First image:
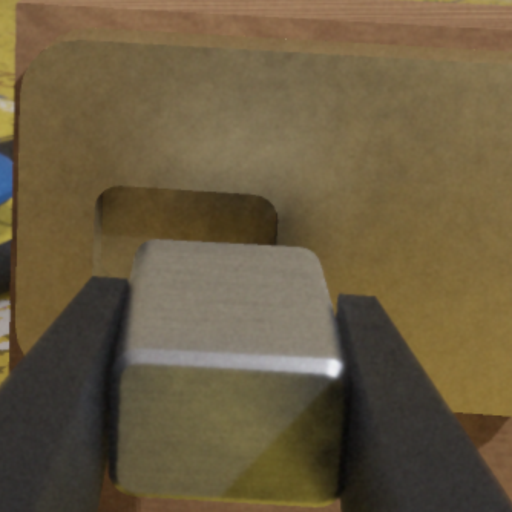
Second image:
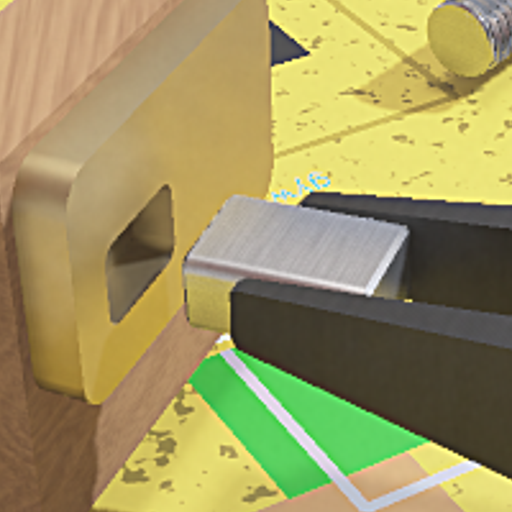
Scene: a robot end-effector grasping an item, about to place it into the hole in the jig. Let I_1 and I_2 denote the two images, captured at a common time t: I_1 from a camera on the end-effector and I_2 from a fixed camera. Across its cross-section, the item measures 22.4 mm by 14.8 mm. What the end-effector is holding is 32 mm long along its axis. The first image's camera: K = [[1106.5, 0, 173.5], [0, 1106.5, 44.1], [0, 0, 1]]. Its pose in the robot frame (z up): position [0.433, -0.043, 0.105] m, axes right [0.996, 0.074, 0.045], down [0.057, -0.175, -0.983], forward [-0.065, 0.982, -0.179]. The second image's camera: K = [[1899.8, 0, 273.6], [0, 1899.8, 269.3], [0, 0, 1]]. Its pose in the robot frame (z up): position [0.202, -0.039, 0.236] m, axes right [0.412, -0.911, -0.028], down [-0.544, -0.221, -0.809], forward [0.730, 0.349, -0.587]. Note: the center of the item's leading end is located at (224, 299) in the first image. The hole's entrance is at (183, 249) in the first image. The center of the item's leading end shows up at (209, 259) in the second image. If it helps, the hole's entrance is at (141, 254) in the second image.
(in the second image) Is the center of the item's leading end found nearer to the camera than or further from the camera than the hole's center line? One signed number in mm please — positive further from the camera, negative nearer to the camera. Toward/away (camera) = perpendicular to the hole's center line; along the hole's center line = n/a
5.8

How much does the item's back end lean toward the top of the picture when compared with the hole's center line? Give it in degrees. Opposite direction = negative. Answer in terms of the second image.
2

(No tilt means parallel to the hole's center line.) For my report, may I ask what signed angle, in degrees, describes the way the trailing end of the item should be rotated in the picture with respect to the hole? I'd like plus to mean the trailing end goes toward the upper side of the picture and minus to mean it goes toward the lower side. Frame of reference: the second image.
-2°

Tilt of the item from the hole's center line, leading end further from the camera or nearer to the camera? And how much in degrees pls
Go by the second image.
Nearer, 1°

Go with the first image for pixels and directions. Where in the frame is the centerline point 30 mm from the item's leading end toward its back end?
(229, 421)

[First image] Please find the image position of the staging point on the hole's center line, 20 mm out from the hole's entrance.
(172, 313)

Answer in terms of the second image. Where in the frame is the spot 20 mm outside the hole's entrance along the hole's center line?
(249, 280)

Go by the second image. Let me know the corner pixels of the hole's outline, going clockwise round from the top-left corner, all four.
(170, 177), (176, 255), (111, 332), (103, 252)

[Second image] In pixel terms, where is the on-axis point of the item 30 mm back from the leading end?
(377, 292)

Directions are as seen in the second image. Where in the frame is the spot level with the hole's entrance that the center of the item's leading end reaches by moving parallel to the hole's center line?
(157, 246)

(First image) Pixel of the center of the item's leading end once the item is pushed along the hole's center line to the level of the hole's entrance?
(227, 269)

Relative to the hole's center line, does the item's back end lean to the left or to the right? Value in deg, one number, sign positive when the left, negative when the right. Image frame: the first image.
-2
